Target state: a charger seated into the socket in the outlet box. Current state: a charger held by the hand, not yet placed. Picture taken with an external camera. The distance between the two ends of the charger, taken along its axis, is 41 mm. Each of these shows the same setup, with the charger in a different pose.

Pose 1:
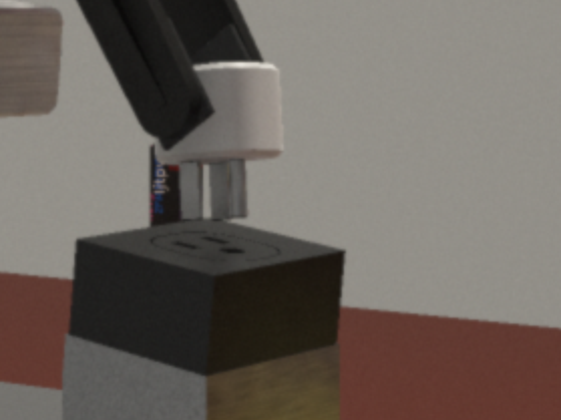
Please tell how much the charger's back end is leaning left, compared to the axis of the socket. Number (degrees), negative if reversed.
8
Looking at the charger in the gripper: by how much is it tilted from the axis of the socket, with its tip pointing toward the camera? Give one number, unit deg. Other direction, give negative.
13
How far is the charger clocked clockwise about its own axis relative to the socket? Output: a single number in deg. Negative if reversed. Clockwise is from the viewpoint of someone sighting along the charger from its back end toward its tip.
0
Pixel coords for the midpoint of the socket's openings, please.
[215, 246]

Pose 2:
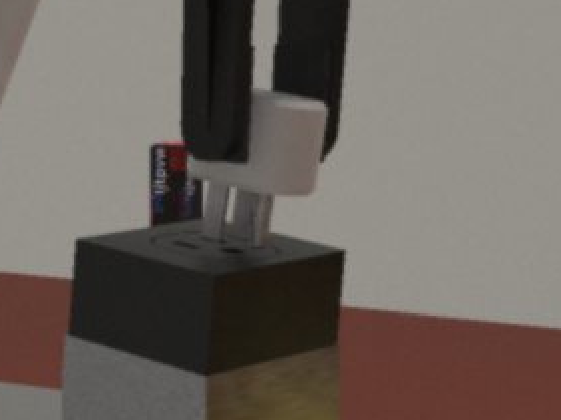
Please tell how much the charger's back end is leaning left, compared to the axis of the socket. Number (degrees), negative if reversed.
-4
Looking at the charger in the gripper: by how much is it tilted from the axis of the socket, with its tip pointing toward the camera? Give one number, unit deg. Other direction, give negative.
4
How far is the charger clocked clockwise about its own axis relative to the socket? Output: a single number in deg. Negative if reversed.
0
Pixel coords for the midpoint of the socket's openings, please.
[215, 246]

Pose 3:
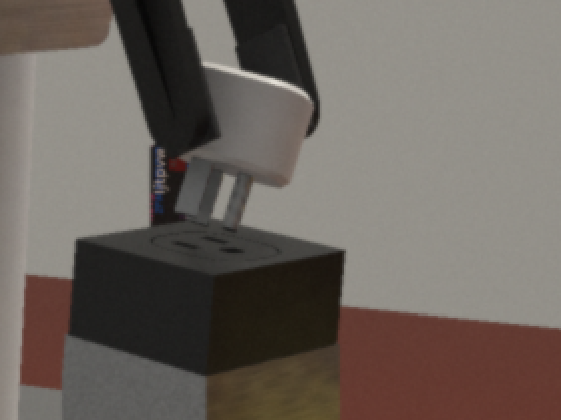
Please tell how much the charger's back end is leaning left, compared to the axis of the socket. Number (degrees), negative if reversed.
-13
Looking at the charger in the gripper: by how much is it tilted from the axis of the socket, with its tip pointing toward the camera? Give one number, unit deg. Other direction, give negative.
17
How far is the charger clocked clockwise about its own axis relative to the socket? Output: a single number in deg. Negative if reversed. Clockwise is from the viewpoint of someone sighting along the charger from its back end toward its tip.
-21
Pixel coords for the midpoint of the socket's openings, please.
[215, 246]

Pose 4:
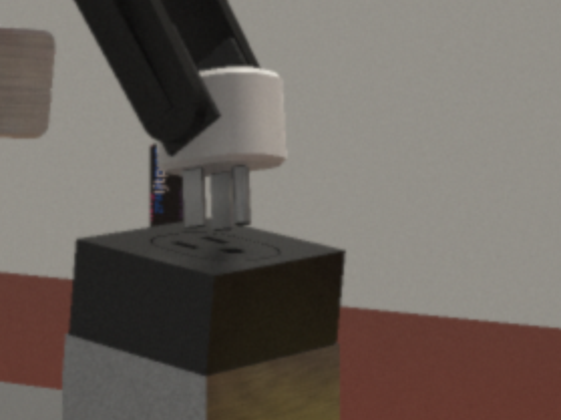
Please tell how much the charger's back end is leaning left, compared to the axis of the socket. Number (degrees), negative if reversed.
8
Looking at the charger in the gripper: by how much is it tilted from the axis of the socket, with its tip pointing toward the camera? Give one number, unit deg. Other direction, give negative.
18
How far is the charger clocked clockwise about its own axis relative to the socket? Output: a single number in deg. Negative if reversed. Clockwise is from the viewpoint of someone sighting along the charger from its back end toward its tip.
-3
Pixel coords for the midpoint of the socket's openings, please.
[215, 246]

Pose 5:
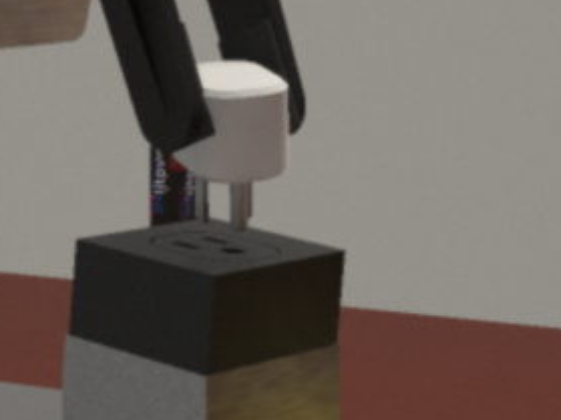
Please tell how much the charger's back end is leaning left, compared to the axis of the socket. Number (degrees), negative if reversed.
5
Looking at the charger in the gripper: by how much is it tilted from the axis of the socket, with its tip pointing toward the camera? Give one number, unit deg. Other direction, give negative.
-7
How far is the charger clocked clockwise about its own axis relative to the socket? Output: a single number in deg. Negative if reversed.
30
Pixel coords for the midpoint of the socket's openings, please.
[215, 246]

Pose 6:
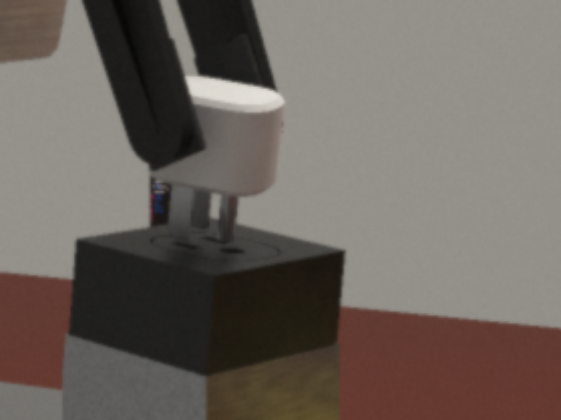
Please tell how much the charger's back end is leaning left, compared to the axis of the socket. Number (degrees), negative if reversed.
-1
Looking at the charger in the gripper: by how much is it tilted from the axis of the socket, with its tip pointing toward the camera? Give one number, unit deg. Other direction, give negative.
-5
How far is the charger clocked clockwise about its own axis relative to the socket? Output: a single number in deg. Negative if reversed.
-17
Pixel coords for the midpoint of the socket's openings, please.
[215, 246]
